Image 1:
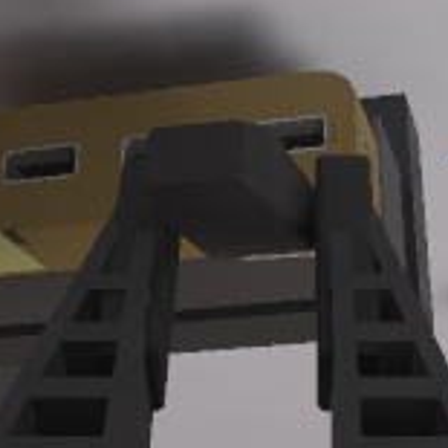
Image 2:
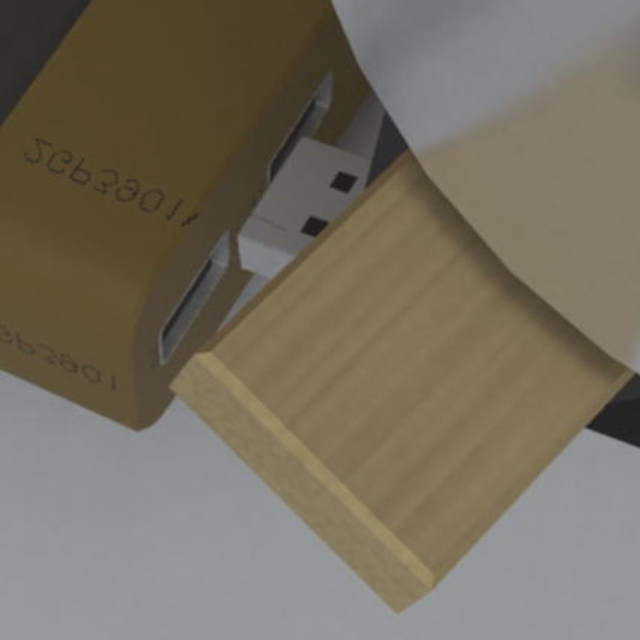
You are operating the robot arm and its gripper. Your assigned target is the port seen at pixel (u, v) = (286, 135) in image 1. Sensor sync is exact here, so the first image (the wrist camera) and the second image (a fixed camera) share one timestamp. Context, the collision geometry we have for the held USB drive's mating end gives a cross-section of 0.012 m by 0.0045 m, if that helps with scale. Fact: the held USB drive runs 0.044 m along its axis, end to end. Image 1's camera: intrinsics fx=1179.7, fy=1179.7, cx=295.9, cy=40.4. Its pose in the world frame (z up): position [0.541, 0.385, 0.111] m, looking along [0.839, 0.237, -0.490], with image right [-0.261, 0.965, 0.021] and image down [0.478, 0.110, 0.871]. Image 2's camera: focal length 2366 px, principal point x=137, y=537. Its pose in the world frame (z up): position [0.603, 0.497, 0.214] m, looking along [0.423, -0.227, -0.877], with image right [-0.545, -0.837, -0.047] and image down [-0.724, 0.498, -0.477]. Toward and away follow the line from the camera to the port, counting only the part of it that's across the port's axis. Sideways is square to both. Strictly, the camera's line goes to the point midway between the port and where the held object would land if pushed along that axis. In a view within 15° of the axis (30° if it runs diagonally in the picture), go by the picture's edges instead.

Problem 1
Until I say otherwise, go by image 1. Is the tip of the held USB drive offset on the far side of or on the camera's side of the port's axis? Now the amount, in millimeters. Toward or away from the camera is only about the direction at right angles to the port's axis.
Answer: Camera's side, 19.2 mm
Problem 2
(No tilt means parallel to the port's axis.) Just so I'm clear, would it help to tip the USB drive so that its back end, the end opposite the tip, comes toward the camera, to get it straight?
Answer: No
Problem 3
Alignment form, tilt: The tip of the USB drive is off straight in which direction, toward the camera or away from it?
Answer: The tip is off straight by 5° away from the camera.
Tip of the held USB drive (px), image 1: x=281, y=243
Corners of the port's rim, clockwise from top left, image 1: x=248, y=125, x=323, y=116, x=324, y=146, x=248, y=154
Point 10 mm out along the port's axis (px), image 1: x=271, y=109
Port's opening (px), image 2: x=194, y=297
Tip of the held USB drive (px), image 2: x=270, y=200
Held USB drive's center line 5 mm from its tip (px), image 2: x=323, y=219
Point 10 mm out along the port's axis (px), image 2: x=289, y=338
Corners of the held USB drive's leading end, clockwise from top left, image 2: x=301, y=133, x=304, y=168, x=239, y=268, x=234, y=234
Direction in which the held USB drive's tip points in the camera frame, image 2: [-0.86, -0.36, 0.35]
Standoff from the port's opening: 8.4 mm
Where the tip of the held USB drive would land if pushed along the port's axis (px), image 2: x=183, y=164
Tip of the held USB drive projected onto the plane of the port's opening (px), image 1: x=294, y=260
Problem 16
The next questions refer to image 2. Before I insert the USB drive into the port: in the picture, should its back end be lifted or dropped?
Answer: Dropped
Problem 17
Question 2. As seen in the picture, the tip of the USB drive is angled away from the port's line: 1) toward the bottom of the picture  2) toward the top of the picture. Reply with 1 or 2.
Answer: 1
